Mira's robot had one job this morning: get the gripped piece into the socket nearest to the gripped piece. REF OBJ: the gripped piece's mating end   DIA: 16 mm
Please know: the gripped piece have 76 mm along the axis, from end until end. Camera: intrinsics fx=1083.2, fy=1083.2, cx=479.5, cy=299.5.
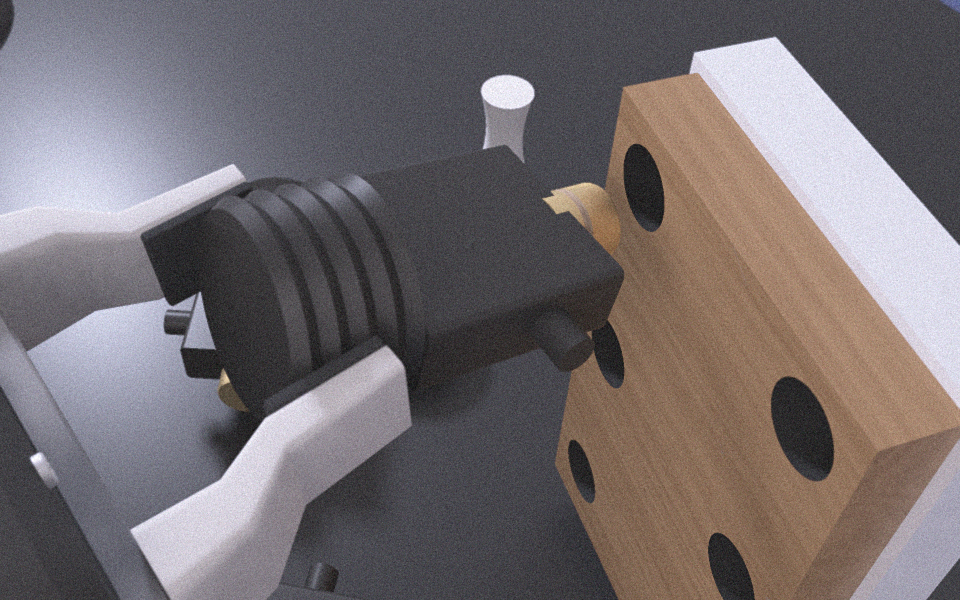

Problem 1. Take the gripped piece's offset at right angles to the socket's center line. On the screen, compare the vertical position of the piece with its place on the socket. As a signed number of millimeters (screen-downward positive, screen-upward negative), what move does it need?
-4.4 mm

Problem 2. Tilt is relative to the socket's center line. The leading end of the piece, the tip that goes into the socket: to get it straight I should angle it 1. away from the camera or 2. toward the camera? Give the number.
2

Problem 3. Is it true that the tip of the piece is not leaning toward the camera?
Yes

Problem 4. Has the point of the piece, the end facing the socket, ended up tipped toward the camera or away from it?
Away from it
